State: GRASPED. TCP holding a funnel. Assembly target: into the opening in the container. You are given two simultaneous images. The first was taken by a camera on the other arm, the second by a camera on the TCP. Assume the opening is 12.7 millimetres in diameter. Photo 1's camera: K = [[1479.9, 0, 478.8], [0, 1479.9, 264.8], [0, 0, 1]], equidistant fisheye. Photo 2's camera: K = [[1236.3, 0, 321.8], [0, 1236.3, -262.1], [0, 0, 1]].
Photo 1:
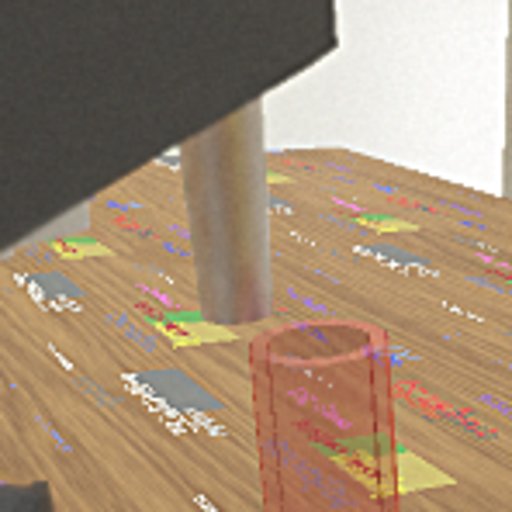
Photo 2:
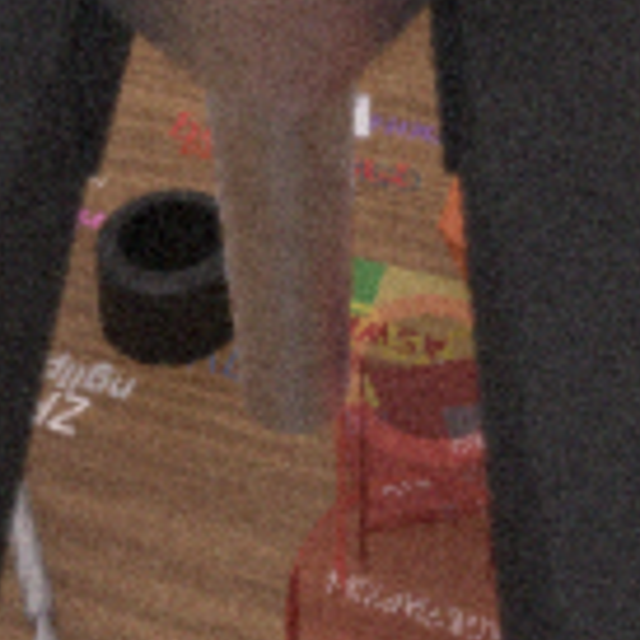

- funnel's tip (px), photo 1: (237, 313)
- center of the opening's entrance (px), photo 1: (318, 341)
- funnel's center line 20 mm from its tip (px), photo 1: (222, 156)
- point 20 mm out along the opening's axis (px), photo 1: (306, 179)
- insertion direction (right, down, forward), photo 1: [0.04, 0.96, 0.28]
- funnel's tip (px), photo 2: (295, 385)
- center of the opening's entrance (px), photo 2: (432, 373)
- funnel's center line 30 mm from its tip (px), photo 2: (281, 101)
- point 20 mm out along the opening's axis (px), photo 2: (438, 197)
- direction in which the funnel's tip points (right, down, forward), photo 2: [0.03, 0.92, 0.40]
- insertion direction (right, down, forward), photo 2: [0.01, 0.92, 0.40]
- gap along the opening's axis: 2.0 mm
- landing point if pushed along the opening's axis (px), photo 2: (295, 401)
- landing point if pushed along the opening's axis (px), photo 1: (239, 328)
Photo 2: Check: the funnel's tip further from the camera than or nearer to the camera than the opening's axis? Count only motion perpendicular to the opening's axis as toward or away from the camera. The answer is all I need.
nearer
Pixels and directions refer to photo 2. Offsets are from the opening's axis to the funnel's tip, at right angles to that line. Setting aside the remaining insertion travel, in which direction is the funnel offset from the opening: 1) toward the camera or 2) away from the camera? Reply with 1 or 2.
1
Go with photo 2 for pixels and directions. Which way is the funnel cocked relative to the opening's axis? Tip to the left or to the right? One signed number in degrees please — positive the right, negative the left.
1
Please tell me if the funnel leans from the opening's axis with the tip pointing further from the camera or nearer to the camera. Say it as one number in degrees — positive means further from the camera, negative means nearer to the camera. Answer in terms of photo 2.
0
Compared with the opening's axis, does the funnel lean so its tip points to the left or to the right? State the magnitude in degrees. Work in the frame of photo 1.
right, 1°
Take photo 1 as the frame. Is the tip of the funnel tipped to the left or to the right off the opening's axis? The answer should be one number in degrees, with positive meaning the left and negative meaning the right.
-1
